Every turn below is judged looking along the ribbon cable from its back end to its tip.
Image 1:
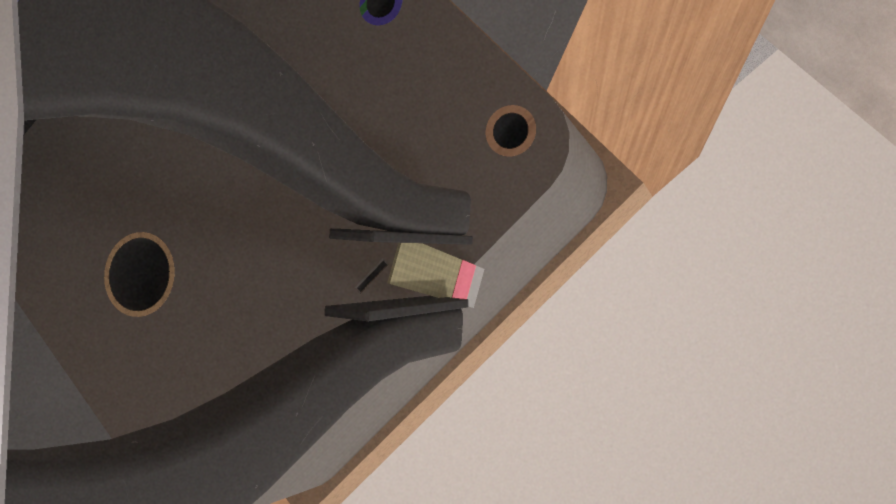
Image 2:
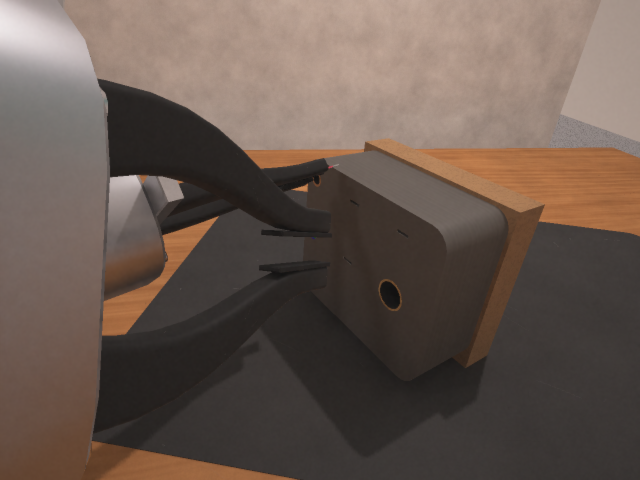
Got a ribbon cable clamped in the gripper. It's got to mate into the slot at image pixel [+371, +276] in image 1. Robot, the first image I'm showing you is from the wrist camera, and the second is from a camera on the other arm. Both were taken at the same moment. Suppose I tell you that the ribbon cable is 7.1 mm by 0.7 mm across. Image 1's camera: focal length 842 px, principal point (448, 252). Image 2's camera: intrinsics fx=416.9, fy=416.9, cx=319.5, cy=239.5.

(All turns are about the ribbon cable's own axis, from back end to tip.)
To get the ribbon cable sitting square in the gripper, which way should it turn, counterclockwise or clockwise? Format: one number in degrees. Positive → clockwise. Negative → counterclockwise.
-8.8
